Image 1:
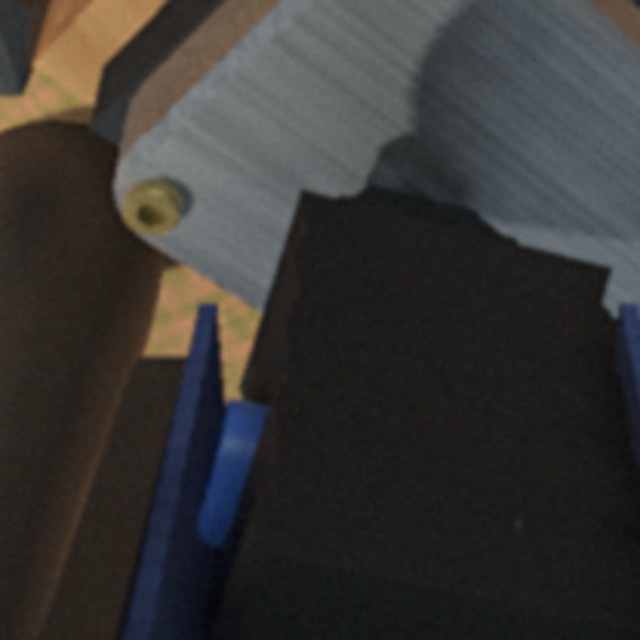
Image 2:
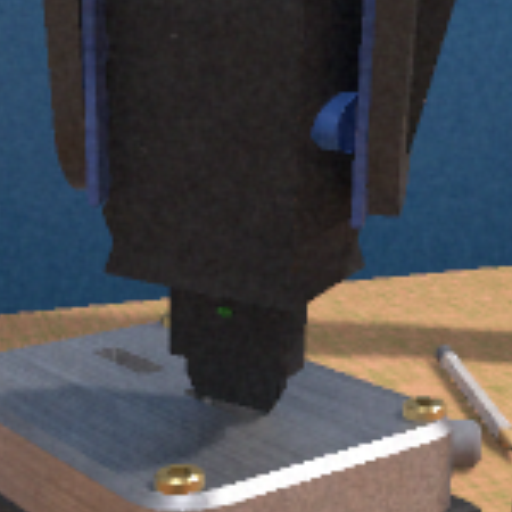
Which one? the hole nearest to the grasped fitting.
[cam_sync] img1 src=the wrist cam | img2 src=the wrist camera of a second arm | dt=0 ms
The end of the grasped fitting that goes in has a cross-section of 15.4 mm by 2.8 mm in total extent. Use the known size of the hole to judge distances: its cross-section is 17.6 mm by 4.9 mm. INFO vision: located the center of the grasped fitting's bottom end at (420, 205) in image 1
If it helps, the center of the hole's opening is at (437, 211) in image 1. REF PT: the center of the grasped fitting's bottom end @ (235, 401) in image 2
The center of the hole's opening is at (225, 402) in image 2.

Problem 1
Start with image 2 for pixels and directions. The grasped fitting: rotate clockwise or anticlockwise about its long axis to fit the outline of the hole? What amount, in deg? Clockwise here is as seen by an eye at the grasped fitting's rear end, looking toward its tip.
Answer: clockwise, 27°
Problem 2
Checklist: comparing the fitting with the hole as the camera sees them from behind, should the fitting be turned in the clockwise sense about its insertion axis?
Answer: Yes
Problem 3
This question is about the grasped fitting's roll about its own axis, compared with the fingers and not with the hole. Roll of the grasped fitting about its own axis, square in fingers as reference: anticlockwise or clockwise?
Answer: clockwise
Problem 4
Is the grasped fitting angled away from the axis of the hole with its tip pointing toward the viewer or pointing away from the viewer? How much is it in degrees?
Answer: away, 5°
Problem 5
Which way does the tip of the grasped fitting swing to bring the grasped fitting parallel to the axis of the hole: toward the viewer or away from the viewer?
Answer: toward
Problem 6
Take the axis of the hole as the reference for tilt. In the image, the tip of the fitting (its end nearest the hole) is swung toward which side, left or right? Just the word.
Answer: left
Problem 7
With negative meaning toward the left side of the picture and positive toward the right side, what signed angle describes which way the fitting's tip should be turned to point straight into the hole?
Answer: +3°
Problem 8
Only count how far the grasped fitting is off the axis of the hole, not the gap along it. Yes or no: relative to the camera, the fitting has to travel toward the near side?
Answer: No
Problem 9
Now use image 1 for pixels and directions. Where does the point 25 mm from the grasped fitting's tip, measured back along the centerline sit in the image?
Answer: (420, 366)
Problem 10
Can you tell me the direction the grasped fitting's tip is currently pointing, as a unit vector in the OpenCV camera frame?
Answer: [0.00, -0.45, 0.89]
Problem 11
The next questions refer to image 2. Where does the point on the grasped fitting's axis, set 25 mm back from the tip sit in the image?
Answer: (238, 234)
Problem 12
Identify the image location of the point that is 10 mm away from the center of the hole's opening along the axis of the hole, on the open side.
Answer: (222, 337)
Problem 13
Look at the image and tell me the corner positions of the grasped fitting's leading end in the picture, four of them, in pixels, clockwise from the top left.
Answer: (195, 395), (203, 390), (275, 407), (268, 412)
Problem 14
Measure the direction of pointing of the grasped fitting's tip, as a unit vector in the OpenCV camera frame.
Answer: [-0.05, 0.91, 0.40]
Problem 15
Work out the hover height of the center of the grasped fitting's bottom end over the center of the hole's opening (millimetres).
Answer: 0.7 mm
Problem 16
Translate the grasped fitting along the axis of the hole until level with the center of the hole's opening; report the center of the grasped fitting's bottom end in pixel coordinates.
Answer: (235, 405)
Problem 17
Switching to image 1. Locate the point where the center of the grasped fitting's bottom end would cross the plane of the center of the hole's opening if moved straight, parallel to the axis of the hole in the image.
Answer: (420, 201)
